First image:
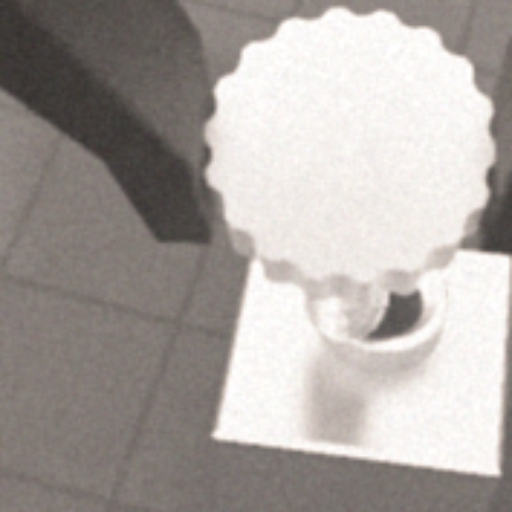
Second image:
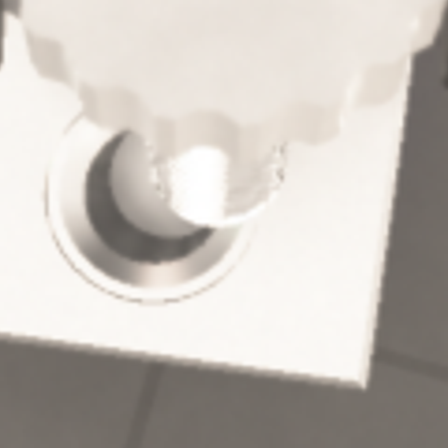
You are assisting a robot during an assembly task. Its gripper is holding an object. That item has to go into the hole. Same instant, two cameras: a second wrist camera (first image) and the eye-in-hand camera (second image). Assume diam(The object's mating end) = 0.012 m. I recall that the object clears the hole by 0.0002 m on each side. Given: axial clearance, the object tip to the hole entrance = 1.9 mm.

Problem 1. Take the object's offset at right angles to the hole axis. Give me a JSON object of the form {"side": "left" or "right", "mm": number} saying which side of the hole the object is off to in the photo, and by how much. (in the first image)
{"side": "left", "mm": 5.3}
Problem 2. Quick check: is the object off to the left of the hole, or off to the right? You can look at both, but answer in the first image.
It's off to the left.
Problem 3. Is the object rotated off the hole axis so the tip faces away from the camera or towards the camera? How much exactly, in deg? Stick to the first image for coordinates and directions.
away, 18.8°
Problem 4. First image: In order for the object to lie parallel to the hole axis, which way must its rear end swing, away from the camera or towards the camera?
away
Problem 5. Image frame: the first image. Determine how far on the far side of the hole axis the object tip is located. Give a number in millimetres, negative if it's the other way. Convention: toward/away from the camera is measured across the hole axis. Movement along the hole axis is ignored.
-3.5
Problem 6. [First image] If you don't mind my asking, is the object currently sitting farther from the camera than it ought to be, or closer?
closer
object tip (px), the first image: [344, 302]
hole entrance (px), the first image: [383, 293]
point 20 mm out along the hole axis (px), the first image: [393, 204]
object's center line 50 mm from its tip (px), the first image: [349, 164]
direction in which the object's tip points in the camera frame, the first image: [0.00, 0.25, 0.97]
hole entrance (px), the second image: [152, 195]
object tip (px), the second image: [217, 161]
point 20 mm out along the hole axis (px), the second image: [138, 209]
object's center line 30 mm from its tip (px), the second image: [221, 41]
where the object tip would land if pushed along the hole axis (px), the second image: [218, 160]
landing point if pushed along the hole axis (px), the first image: [344, 309]
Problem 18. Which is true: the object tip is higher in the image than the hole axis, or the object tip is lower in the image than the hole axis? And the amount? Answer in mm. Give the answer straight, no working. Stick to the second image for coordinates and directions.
higher, 3.0 mm
